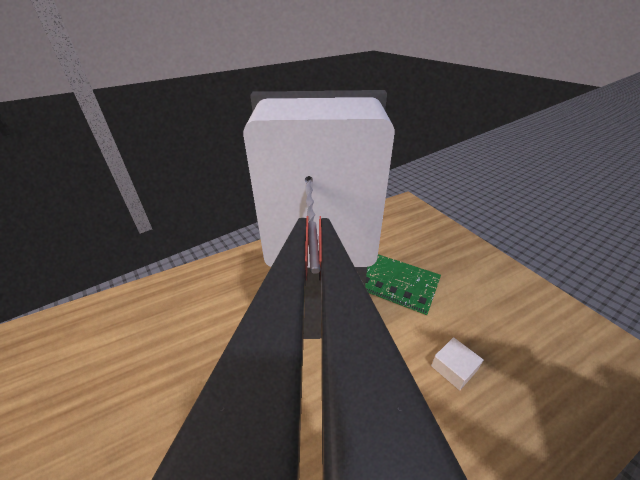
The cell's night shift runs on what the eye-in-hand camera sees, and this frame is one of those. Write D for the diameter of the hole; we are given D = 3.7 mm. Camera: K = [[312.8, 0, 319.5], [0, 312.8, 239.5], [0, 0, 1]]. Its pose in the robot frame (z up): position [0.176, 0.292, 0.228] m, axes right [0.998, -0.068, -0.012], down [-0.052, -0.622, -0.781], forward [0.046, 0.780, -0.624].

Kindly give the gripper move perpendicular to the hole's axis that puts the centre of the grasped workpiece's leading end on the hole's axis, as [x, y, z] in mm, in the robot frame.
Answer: [0.1, 0.0, 0.9]

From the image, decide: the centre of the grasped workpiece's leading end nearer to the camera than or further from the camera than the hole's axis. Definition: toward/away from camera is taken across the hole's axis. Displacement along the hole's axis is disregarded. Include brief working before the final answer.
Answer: Leading end at [308, 182], hole at [308, 180]
Gap along the axis ≈ 0.2 mm
Pushed straight in, it lands at [308, 181]
Its miss has a component of 1.9 px further from the camera
Scale that way ≈ 2.07 px/mm
Offset = 1.9 / 2.07 = 0.9 mm
=> Further

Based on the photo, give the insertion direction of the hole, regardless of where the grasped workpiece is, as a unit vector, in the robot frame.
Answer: [0.07, 1.00, 0.00]

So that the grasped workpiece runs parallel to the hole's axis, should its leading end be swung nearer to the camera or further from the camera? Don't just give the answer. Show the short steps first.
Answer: If it were straight, the grasped workpiece would be seen about 28° from end-on
It's seen about 33° from end-on
Its back end leans 33 - 28 = 5° further from the camera, so its leading end points nearer to the camera
=> Further

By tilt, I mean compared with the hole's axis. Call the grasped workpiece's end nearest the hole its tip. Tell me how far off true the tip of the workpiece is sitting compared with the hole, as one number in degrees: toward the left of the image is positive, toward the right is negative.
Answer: 4°

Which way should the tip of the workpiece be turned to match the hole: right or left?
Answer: Right

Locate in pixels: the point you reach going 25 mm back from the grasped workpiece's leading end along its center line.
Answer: [311, 218]

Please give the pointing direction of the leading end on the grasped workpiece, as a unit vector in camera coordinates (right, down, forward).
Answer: [-0.07, -0.68, 0.73]

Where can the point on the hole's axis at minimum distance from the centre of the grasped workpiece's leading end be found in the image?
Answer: [308, 180]

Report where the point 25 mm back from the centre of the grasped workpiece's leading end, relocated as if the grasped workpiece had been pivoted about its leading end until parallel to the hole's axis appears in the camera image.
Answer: [307, 214]
